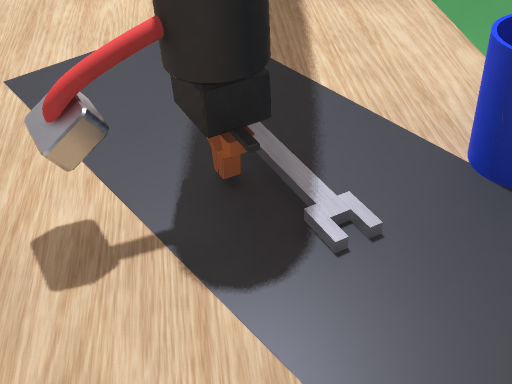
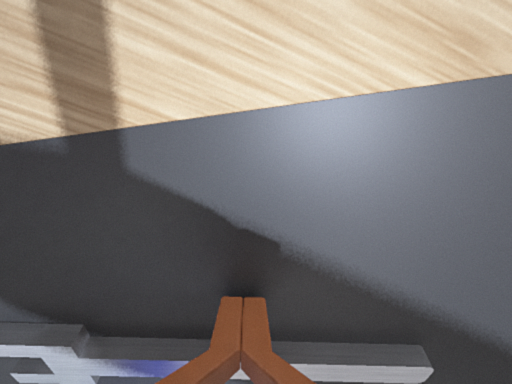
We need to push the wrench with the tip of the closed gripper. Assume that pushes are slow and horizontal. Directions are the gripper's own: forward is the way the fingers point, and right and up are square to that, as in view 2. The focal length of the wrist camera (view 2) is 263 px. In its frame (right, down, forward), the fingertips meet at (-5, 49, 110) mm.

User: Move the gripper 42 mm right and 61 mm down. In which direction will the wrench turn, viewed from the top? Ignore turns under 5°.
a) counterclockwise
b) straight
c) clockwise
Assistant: c

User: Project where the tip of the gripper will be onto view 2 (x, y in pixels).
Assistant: (320, 377)

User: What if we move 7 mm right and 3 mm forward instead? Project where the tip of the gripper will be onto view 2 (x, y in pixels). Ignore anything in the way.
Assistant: (259, 303)
